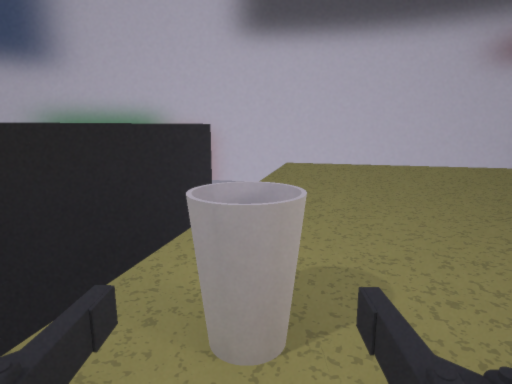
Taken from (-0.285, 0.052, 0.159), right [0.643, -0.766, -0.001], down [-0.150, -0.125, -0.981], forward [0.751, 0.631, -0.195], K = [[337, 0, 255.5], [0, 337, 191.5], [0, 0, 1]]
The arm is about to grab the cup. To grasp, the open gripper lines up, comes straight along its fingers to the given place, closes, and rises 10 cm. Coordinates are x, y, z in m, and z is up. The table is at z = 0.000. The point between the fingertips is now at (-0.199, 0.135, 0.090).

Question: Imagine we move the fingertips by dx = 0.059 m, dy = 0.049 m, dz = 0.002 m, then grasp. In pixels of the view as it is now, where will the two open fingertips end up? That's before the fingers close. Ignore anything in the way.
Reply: (167, 236) and (320, 236)

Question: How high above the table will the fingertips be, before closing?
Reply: 0.092 m

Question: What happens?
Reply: It slips out as the fingers close.

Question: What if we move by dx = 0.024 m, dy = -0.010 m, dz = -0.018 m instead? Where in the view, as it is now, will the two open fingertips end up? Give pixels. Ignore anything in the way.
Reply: (184, 327) and (400, 329)

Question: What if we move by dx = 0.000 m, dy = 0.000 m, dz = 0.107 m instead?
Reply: (89, 3) and (376, 1)

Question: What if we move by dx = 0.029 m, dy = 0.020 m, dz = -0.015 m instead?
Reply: (153, 296) and (340, 297)

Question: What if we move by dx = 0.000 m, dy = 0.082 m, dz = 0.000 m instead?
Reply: (40, 253) and (211, 254)

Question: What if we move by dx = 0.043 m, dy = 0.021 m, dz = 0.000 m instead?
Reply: (175, 257) and (353, 258)

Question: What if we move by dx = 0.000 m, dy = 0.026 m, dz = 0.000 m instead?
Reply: (86, 284) and (299, 286)

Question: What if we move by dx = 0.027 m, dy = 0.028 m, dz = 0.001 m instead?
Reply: (139, 261) and (325, 262)
